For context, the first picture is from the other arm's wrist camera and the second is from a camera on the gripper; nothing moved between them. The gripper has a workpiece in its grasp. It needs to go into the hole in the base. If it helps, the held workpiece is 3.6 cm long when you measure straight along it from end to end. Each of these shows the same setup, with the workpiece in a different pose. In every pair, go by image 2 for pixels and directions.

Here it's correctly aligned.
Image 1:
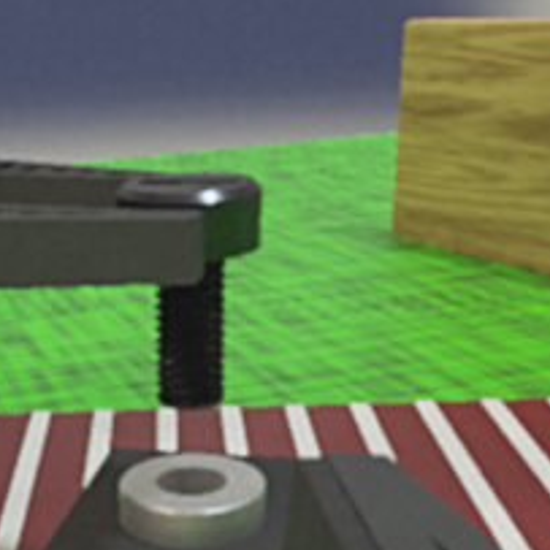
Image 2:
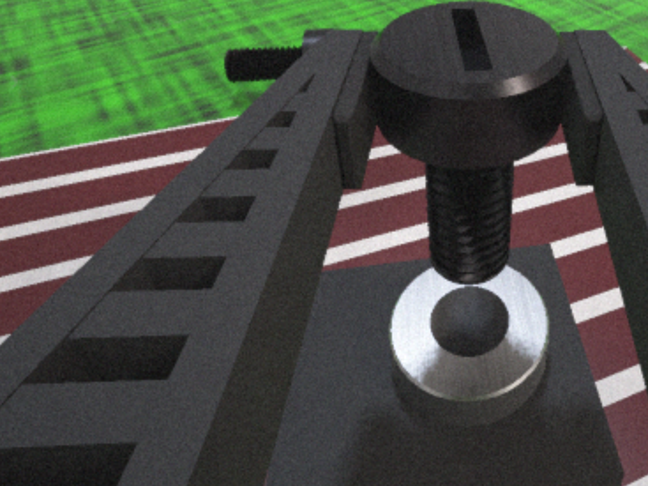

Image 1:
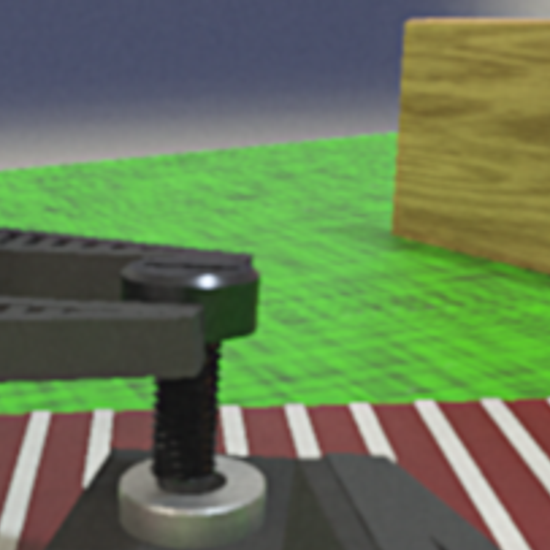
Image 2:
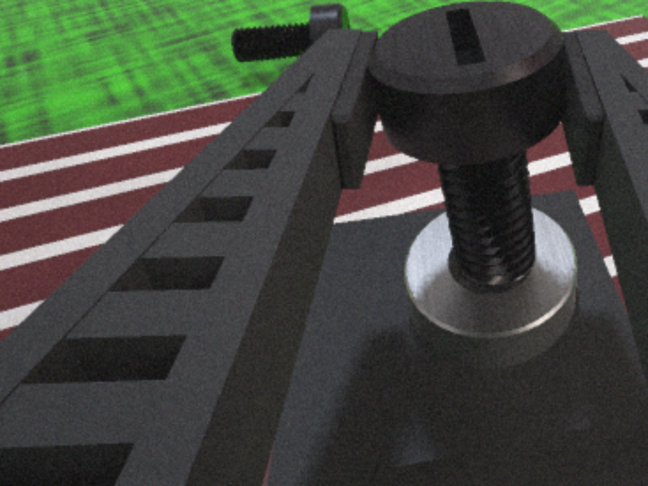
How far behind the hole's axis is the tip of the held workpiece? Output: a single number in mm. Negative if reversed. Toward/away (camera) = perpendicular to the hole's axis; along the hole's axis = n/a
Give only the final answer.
-1.3
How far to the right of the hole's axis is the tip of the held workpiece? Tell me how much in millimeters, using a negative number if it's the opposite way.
0.9
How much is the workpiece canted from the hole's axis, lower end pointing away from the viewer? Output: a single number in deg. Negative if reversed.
-1.4
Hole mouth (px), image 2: [490, 258]
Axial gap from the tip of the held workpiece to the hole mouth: 1.5 mm

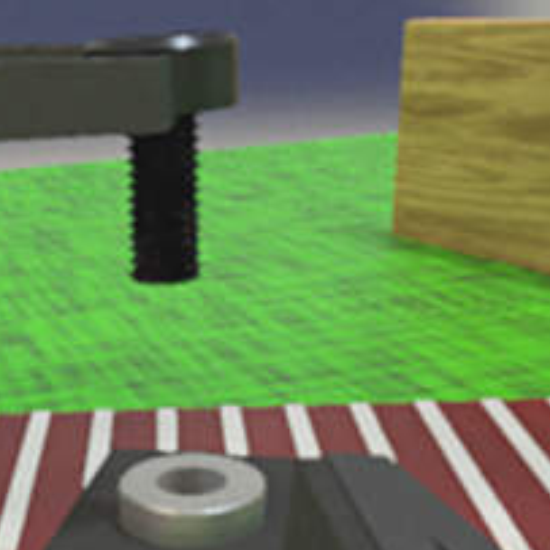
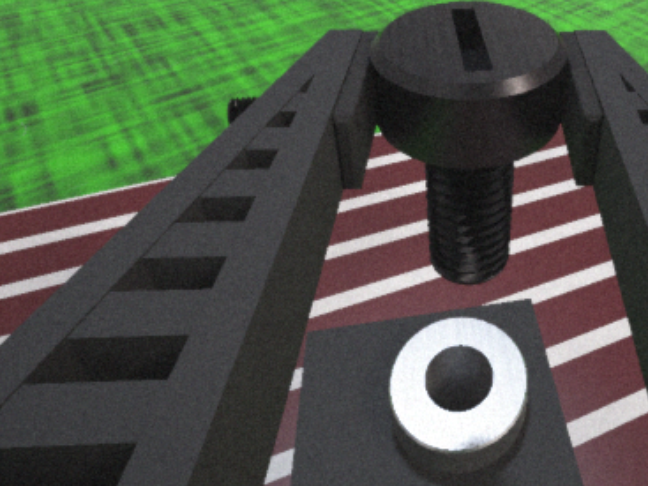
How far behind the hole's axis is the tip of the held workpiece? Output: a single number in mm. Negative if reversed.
-3.5
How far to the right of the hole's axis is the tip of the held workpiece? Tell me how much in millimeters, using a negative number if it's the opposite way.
1.7
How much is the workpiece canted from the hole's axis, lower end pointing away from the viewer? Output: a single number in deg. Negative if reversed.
0.2
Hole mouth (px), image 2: [459, 376]
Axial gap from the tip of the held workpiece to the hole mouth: 36.2 mm

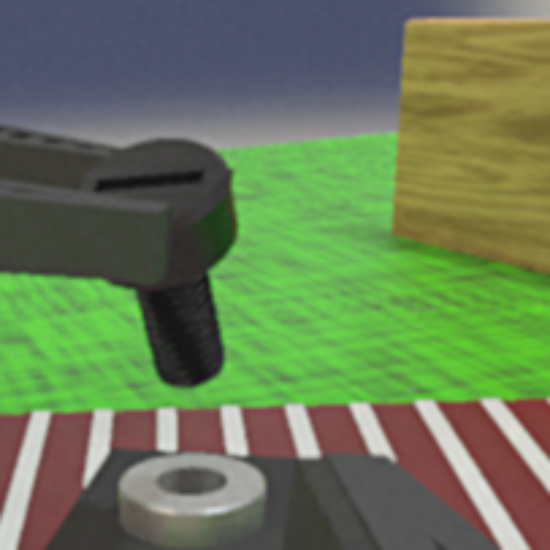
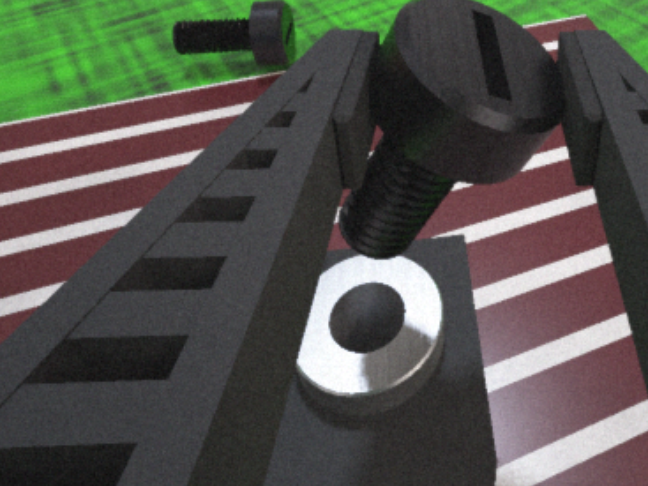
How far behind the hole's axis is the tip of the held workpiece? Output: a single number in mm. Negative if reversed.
0.2
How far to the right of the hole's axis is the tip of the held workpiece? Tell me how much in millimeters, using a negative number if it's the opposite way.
3.5
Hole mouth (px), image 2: [367, 315]
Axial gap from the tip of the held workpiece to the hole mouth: 22.3 mm
